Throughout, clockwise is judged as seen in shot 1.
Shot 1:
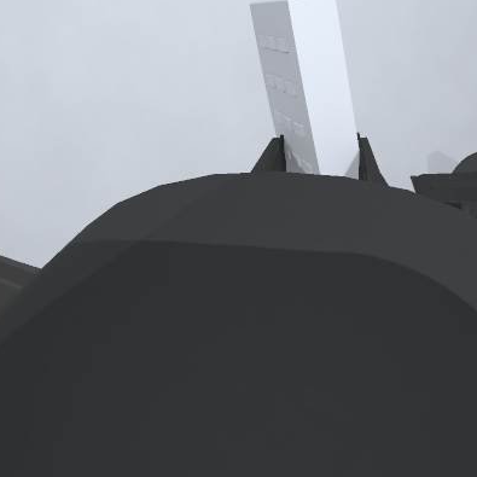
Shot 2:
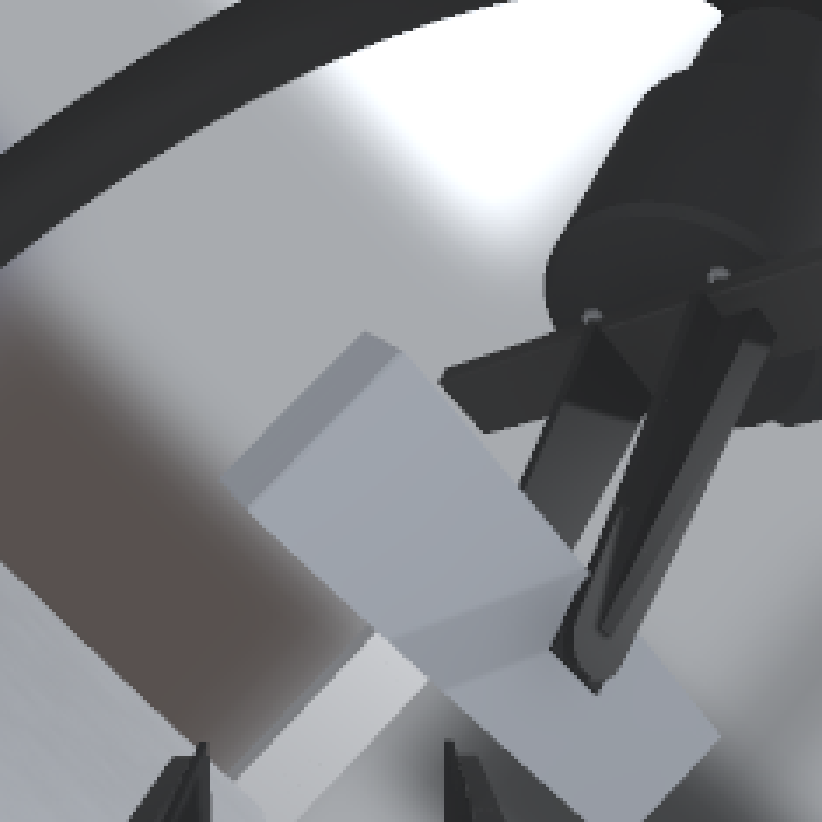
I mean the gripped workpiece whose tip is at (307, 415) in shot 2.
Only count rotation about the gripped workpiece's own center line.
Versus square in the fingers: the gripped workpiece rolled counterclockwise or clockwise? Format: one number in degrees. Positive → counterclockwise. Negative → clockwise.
30
